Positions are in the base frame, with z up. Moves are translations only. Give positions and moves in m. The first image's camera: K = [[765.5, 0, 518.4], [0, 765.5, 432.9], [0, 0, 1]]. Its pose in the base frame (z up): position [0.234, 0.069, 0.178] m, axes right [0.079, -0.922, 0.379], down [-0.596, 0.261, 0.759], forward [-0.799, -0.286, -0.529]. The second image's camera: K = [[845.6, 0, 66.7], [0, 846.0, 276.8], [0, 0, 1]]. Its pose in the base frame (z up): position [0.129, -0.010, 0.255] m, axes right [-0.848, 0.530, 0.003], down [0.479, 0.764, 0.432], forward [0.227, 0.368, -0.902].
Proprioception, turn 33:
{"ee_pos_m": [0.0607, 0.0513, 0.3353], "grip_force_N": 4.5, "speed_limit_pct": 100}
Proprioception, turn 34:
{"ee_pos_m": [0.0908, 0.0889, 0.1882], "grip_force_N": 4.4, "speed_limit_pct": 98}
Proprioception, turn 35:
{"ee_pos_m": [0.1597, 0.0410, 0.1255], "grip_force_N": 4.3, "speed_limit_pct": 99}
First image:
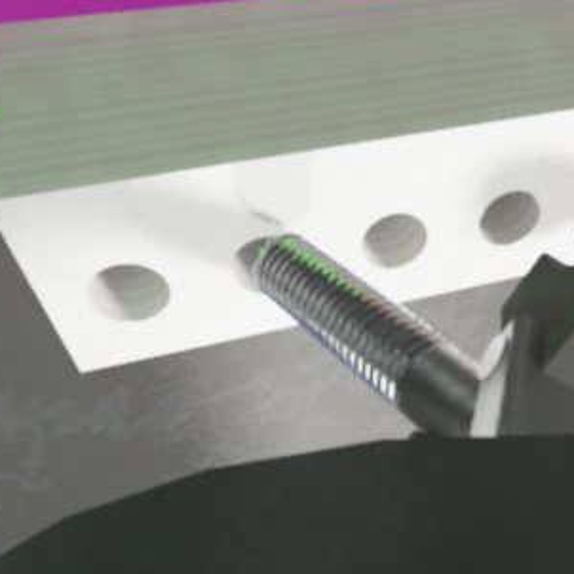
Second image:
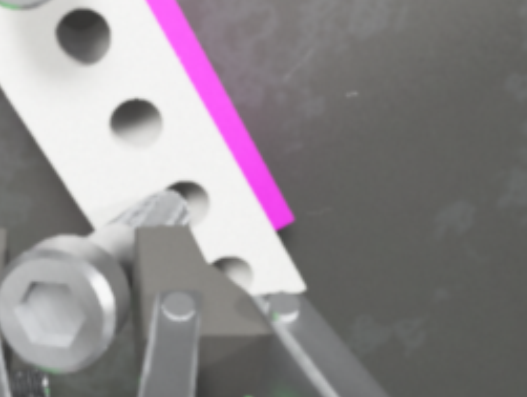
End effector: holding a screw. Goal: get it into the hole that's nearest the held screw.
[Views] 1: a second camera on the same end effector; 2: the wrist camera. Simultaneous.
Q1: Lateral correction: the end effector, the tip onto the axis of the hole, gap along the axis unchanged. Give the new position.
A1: [0.1554, 0.0435, 0.1255]

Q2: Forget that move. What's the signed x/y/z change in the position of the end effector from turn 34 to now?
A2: [0.0689, -0.0479, -0.0627]
